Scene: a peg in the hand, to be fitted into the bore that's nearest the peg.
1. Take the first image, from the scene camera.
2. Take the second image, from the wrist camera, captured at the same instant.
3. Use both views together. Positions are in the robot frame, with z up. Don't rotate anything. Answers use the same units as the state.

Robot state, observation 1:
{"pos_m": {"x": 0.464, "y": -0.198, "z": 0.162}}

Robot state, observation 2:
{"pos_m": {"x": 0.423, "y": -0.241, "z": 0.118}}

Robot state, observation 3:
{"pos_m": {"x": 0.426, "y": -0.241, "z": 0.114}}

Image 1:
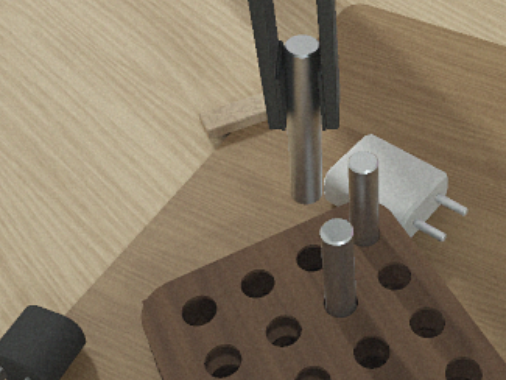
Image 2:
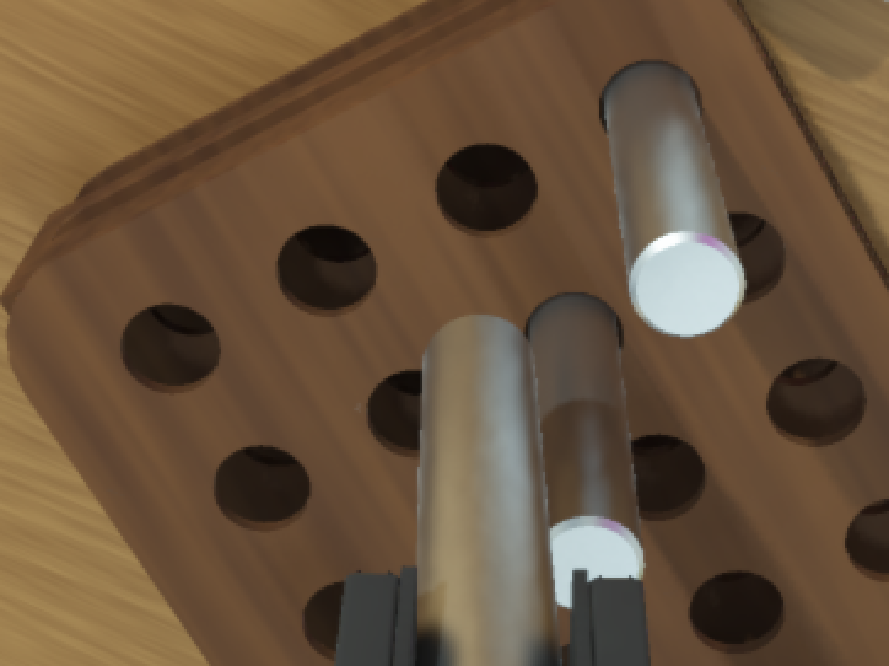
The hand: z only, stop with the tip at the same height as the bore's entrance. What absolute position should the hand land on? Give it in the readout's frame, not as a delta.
{"x": 0.426, "y": -0.241, "z": 0.073}

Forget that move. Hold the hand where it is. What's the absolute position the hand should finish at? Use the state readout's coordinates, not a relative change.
{"x": 0.426, "y": -0.241, "z": 0.114}
